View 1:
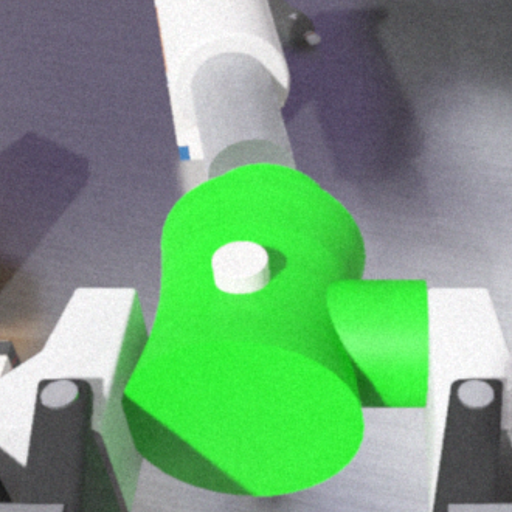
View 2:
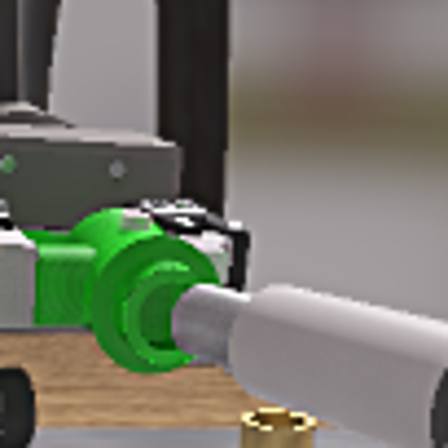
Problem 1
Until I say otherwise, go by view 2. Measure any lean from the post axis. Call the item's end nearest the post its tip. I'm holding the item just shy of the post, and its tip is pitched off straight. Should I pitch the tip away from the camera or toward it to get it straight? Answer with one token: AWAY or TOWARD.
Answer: AWAY

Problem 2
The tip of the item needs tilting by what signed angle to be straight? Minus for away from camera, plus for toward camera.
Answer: -11°

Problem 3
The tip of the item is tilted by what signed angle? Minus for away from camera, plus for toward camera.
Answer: +11°

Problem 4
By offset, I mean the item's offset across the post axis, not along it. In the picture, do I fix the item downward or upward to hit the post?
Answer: Fix it upward in the picture.

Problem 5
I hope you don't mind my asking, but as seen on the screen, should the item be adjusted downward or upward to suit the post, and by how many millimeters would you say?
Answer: Upward, 1.3 mm

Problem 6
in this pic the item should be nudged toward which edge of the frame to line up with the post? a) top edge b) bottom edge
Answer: a

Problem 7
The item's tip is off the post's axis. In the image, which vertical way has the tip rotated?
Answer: Down

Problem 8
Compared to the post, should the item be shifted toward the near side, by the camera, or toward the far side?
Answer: Toward the far side, 0.9 mm.
